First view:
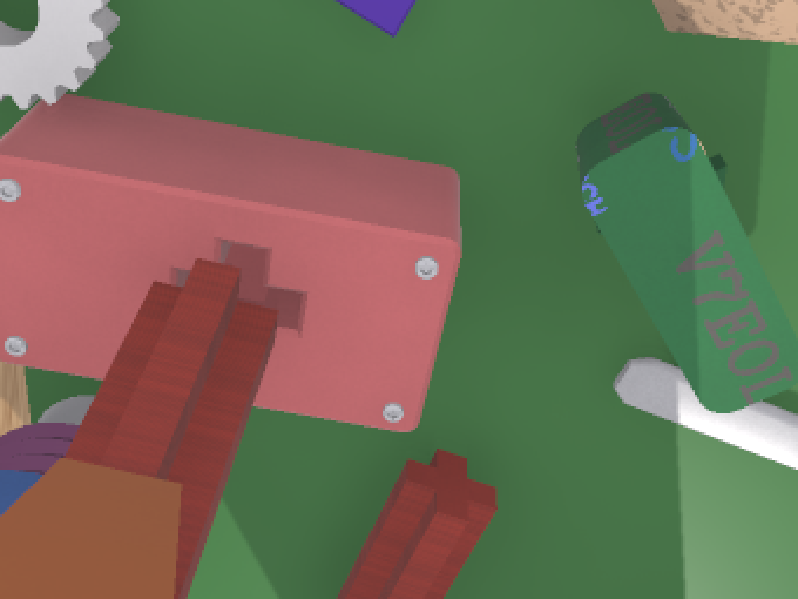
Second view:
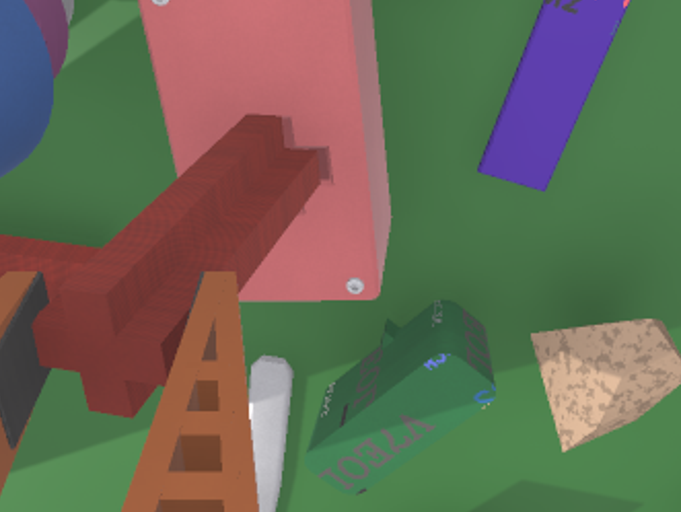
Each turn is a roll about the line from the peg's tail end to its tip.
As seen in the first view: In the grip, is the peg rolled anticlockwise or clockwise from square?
anticlockwise
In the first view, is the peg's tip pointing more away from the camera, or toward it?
away
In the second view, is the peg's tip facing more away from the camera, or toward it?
away
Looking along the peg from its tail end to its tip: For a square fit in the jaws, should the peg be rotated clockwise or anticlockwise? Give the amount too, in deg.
3° clockwise
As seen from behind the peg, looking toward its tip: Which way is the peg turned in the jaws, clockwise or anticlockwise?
anticlockwise
